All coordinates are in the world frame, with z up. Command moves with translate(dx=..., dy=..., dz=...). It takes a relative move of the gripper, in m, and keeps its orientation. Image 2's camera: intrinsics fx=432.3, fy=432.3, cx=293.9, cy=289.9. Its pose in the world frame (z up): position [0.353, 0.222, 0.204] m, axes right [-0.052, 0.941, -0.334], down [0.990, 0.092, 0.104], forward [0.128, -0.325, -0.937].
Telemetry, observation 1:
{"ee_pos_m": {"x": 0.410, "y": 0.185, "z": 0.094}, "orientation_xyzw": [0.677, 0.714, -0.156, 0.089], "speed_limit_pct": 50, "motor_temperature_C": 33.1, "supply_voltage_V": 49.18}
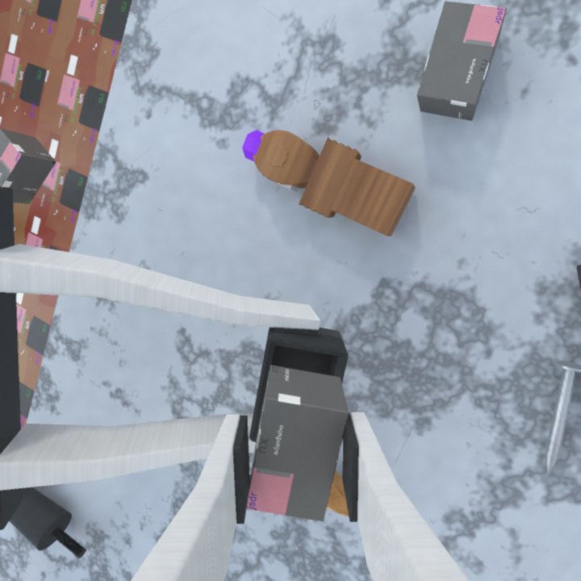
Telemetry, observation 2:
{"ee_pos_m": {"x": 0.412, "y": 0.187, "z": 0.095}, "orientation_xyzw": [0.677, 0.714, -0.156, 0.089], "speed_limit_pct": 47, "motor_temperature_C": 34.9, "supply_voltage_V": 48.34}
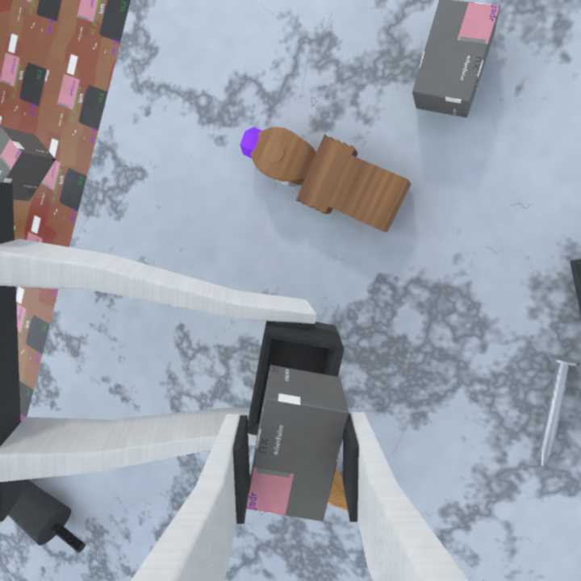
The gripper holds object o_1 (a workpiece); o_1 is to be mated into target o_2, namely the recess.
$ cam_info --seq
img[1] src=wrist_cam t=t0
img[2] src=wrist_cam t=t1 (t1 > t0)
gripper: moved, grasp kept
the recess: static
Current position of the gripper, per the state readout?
{"x": 0.412, "y": 0.187, "z": 0.095}
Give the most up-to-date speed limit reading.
47%
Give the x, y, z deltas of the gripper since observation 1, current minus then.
{"x": 0.002, "y": 0.002, "z": 0.001}
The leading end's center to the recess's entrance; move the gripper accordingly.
translate(dx=-0.001, dy=-0.008, dz=-0.021)
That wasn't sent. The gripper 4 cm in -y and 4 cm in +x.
translate(dx=0.040, dy=-0.040, dz=0.000)
